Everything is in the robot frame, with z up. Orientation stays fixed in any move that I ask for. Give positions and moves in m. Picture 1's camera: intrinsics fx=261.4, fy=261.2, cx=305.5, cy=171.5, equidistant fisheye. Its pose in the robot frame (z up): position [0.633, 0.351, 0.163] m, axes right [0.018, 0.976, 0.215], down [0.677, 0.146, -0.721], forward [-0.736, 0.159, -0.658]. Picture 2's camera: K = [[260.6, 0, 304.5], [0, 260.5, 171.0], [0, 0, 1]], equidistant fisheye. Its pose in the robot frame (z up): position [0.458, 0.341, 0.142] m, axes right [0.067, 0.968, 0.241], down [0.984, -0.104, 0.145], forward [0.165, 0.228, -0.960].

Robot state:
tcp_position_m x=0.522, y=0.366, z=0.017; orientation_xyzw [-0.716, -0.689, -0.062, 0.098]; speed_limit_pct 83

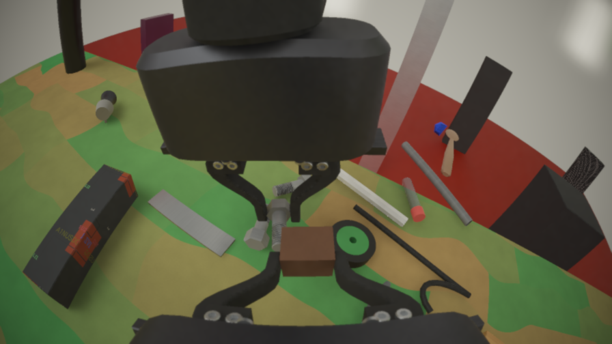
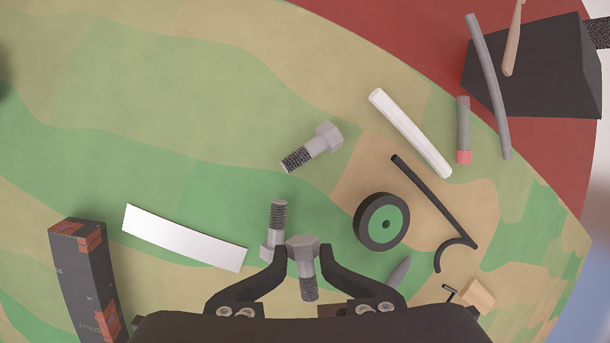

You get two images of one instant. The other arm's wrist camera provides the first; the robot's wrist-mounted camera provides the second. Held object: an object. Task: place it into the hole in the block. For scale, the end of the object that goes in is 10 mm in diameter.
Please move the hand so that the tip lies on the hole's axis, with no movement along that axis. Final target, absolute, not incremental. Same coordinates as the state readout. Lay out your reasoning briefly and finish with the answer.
Now at x=0.522, y=0.366, z=0.017
Move by x=0.000, y=0.014, z=0.019
x: 0.522 + 0.000 = 0.522
y: 0.366 + 0.014 = 0.380
z: 0.017 + 0.019 = 0.036
So: x=0.522, y=0.380, z=0.036
